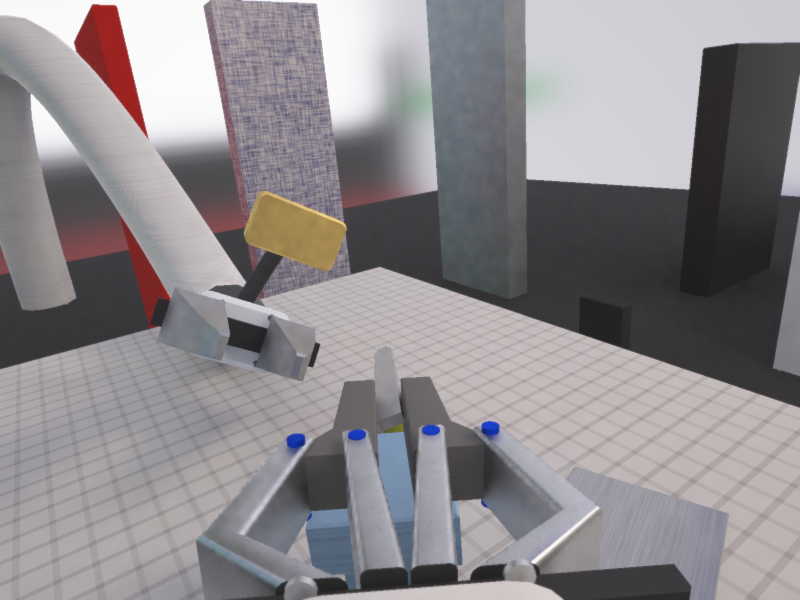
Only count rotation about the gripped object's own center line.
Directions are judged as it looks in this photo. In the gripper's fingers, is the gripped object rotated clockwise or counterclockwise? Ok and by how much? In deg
19° counterclockwise

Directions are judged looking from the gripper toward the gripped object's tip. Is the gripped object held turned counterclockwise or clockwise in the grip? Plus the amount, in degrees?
19° counterclockwise

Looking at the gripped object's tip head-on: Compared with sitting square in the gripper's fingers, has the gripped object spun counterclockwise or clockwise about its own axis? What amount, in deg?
19° clockwise
